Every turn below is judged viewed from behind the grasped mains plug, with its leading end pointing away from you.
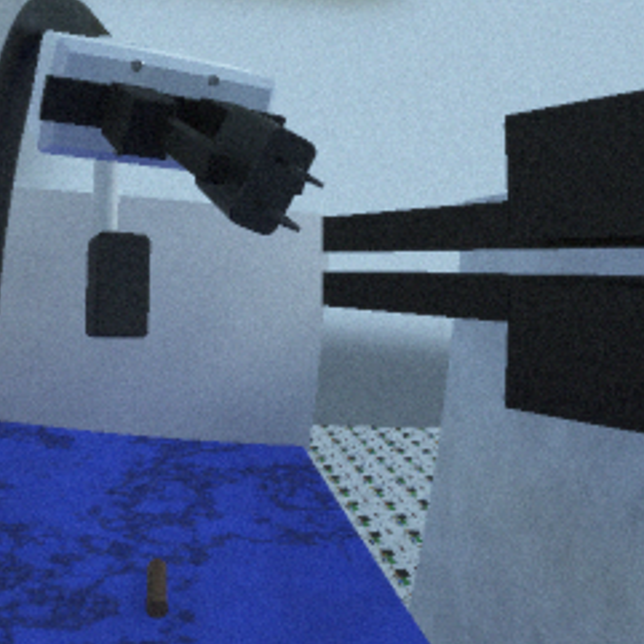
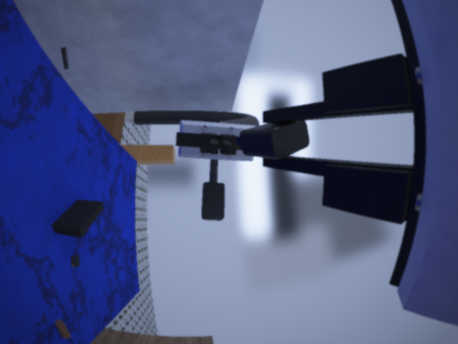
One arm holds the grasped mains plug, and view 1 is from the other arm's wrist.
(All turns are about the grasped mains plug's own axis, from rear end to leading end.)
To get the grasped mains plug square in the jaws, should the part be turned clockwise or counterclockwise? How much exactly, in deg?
Clockwise, 14°
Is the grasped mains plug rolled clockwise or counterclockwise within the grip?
Counterclockwise
